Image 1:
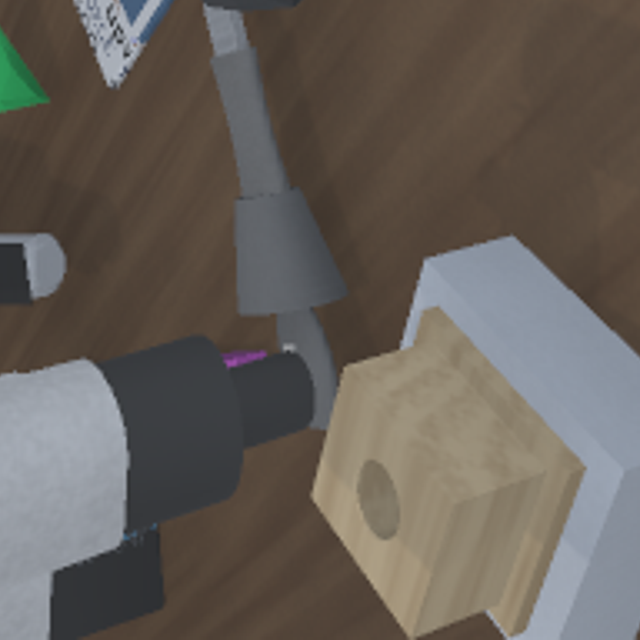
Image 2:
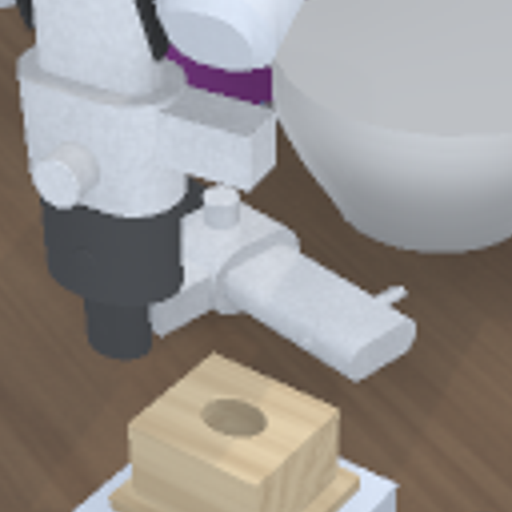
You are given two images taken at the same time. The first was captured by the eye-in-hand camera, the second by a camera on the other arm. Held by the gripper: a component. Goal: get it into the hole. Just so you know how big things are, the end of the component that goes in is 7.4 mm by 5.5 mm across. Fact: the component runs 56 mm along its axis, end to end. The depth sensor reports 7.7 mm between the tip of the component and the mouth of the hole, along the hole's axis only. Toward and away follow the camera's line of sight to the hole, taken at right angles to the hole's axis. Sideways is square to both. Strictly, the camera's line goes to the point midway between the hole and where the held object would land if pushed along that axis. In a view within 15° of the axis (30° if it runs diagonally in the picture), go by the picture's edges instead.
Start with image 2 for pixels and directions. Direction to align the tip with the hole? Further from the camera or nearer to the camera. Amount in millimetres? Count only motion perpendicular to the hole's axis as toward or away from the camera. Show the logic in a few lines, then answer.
Image 2: tip at (119, 343), hole at (234, 416)
Image 1: tip at (297, 389), hole at (376, 500)
Let g be the gap along the axis, d the offset away from image 2's camera, and s the offset to the right in image 2
s ≈ -12.0 mm
In image 2 it looks 8.0 mm out along the axis: 0.77 g + 0.63 d + 0.03 s = 8.0
In image 1 it looks 2.9 mm out along the axis: 0.86 g - 0.48 d + 0.16 s = 2.9
Solving: g = 7.7 mm, d = 3.8 mm
=> 3.8 mm nearer
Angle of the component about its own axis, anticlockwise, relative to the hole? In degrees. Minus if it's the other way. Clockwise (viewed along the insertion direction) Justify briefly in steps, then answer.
Across its tip, its midline runs from (90, 333) to (149, 353)
Matched to the hole, that would run from (93, 331) to (146, 356)
So it's rolled about 8° anticlockwise
=> +8
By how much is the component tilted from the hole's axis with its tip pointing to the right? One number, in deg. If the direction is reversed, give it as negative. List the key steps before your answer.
Tip at (119, 343)
30 mm back along its center line: (102, 83)
If it were straight, that would be at (98, 83)
The difference has a component of 4.1 px to the right
At about 10.64 px/mm, that's 4.1 / 10.64 = 0.4 mm
Its rear end leans asin(0.4 / 30) = 1° that way, so its tip points to the left
=> -1
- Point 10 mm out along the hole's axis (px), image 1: (283, 532)
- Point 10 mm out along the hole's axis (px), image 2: (232, 342)
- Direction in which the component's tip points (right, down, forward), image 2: [-0.01, 0.69, 0.72]
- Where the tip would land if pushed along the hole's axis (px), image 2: (124, 400)
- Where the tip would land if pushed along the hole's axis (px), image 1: (369, 367)
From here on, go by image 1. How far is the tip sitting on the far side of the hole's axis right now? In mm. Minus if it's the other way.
-7.0
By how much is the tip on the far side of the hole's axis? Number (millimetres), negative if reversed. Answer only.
-7.0
